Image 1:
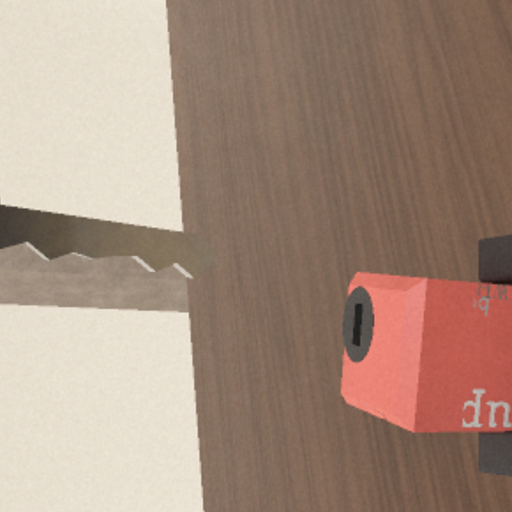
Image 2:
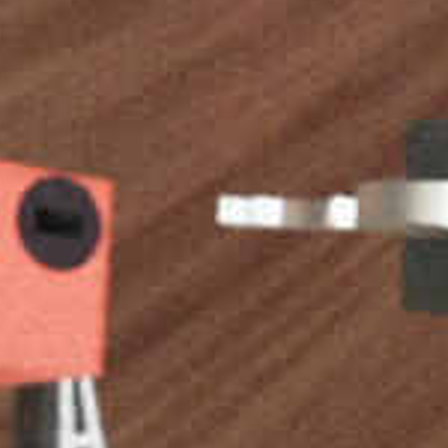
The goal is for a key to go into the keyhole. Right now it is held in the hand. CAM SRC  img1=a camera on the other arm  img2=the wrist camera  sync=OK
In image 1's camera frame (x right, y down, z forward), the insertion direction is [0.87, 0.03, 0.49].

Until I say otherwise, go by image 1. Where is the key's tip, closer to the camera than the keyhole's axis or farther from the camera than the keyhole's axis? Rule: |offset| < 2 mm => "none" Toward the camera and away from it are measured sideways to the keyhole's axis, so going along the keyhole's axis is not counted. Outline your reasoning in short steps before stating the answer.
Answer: Image 1: leading end at x=212, y=259, keyhole at x=357, y=324
Image 2: leading end at x=225, y=212, keyhole at x=59, y=223
Let g be the gap along the axis, d the offset away from image 1's camera, and s the offset downward in image 1
s ≈ -8.3 mm
In image 1 it looks 21.4 mm out along the axis: 0.92 g + 0.4 d + 0.01 s = 21.4
In image 2 it looks 3.7 mm across the axis (down is positive): -0.94 d - 0.33 s = 3.7
Solving: g = 23.8 mm, d = -1.0 mm
=> none

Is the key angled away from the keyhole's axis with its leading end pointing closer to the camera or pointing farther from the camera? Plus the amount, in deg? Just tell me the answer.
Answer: 8° farther

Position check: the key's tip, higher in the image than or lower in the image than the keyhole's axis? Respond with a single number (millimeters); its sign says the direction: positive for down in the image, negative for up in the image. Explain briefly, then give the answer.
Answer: Leading end at x=212, y=259, keyhole at x=357, y=324
Gap along the axis ≈ 23.9 mm
Pushed straight in, it lands at x=363, y=272
Its miss has a component of 52.2 px up in the image
Scale that way ≈ 6.27 px/mm
Offset = 52.2 / 6.27 = 8.3 mm
=> -8.3

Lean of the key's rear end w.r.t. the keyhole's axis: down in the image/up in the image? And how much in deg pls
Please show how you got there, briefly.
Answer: Leading end at x=212, y=259
20 mm back along its center line: x=66, y=239
If it were straight, that would be at x=61, y=245
The difference has a component of 5.6 px up in the image
At about 7.63 px/mm, that's 5.6 / 7.63 = 0.7 mm
Its rear end leans asin(0.7 / 20) = 2° that way, so its leading end points down in the image
=> 2° up

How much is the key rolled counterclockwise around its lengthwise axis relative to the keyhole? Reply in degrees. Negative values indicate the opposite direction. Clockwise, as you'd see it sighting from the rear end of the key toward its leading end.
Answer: 2
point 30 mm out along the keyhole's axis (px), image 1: x=164, y=313
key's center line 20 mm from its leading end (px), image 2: x=340, y=214
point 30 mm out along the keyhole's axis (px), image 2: x=196, y=187
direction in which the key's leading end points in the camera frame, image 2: [-0.66, -0.02, 0.75]
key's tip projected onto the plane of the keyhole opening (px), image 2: x=117, y=237
